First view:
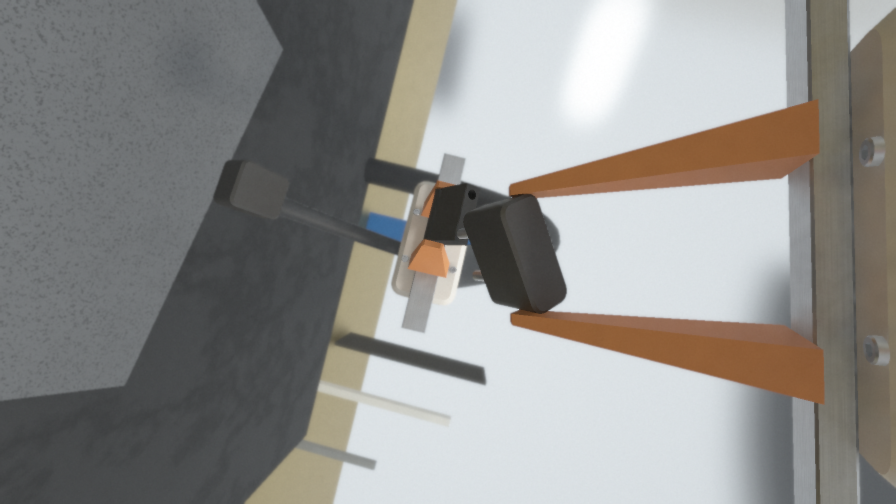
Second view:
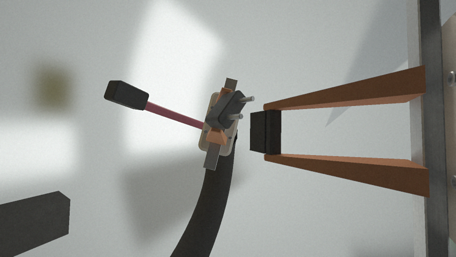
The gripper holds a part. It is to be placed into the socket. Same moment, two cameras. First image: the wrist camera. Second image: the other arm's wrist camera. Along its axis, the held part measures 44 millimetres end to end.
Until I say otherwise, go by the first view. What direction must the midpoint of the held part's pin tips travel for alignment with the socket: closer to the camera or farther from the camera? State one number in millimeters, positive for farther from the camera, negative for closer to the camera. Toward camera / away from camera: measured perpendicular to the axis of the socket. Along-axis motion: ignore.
+7

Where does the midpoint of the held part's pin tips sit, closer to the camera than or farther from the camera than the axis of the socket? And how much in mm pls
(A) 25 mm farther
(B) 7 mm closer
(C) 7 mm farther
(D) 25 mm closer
B

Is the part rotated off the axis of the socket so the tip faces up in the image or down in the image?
down

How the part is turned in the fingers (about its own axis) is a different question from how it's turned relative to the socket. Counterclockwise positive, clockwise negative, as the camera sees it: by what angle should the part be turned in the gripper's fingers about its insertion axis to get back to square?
-22°

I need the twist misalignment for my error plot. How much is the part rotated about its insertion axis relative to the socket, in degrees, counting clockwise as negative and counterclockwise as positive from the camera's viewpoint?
38°

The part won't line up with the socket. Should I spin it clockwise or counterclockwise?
Spin it 38° clockwise.

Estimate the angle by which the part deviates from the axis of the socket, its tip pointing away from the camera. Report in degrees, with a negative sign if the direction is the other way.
+12

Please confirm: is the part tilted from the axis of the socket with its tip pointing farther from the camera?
yes
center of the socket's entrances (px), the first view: [467, 214]
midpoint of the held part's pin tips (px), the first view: [468, 254]
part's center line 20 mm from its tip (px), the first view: [494, 254]
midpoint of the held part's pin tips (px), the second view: [247, 107]
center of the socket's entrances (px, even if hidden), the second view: [254, 131]
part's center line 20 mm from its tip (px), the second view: [232, 109]
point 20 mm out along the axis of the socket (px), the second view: [242, 131]
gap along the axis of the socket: 9 mm
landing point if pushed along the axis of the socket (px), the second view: [253, 105]
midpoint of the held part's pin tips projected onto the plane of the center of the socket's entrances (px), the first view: [455, 254]
